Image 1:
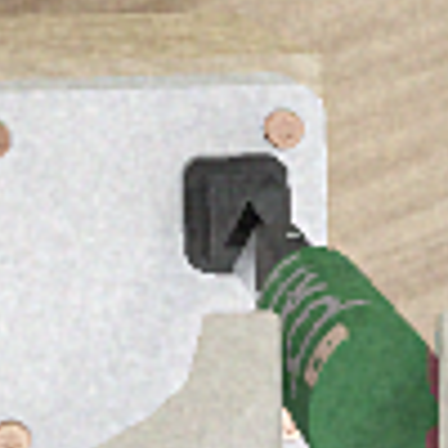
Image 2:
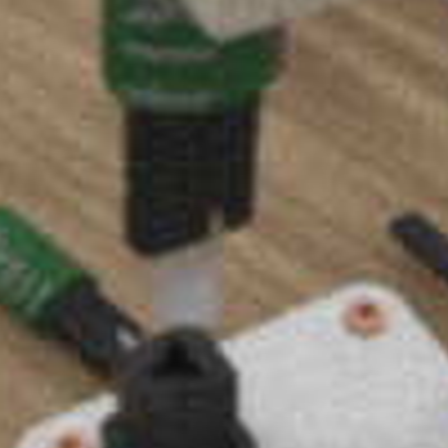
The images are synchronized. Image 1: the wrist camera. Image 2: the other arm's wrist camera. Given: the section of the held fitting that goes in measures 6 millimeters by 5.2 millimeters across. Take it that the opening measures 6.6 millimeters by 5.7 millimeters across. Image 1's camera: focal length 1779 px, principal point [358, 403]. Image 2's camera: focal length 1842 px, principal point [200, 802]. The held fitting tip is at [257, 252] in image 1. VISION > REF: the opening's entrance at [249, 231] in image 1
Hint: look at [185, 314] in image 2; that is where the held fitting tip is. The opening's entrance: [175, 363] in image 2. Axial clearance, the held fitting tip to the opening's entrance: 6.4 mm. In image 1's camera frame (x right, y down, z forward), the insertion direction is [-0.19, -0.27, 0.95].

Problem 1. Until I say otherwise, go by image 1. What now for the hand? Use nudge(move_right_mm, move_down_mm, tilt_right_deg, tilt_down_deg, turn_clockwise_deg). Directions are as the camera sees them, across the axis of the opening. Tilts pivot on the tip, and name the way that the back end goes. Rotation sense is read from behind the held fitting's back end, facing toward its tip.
nudge(-0.1, -1.3, -4, -5, 0)
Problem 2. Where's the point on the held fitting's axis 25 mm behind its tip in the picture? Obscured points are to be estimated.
[307, 318]
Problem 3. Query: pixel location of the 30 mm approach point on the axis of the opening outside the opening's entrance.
[287, 283]
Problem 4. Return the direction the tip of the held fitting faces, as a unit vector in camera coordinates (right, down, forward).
[-0.25, -0.35, 0.90]
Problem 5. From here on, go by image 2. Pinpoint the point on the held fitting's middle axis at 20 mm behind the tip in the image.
[191, 143]
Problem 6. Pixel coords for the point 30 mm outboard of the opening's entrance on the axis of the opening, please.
[168, 132]
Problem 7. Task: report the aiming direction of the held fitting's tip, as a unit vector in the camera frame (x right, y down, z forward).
[-0.03, 0.56, 0.83]
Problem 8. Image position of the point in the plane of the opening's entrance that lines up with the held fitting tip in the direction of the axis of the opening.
[186, 358]
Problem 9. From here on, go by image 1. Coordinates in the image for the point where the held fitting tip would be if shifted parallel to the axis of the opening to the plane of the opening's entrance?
[250, 242]
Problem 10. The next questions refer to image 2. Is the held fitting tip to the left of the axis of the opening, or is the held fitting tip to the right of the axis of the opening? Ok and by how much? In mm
1.1 mm right
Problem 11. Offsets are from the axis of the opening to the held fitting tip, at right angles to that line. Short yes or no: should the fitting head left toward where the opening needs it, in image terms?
Yes
